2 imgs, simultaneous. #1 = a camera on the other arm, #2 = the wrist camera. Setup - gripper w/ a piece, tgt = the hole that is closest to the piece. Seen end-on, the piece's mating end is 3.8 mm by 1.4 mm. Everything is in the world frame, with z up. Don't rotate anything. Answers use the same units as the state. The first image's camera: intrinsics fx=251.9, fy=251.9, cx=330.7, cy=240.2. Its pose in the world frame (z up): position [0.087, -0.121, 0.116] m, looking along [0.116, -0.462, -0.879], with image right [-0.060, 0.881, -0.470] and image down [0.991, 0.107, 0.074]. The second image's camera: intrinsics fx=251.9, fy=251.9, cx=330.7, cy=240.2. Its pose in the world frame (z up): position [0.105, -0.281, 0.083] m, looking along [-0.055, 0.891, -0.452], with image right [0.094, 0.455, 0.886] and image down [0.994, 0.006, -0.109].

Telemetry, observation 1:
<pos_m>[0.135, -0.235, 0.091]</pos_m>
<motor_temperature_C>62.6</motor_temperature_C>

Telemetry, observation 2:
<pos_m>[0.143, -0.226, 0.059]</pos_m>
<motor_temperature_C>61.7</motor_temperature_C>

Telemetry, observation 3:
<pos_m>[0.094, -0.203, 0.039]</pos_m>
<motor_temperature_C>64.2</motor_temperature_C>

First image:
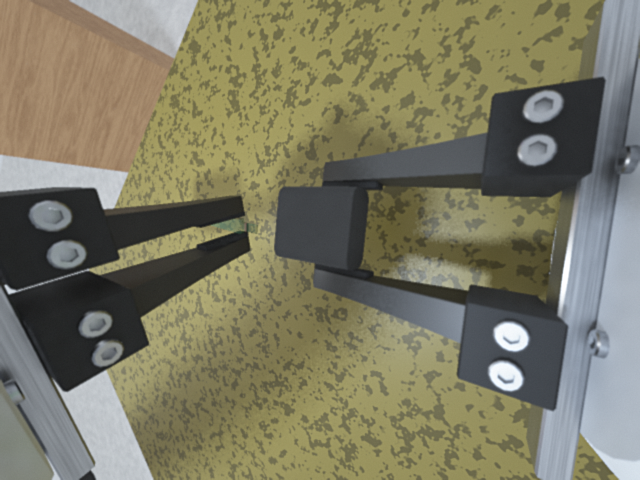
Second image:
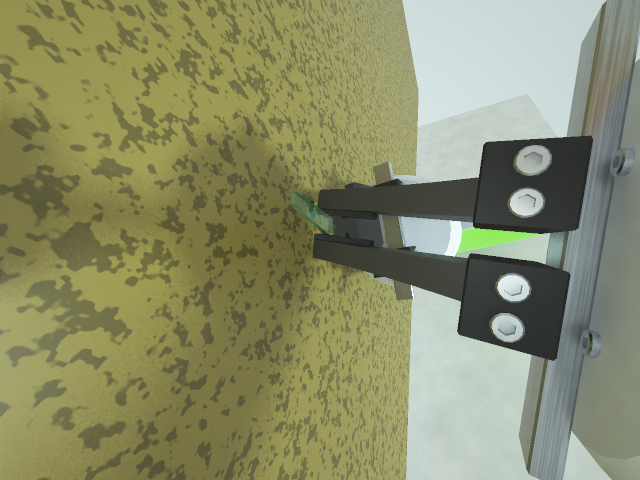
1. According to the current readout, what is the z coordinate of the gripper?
0.039 m
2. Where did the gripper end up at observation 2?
[0.143, -0.226, 0.059]
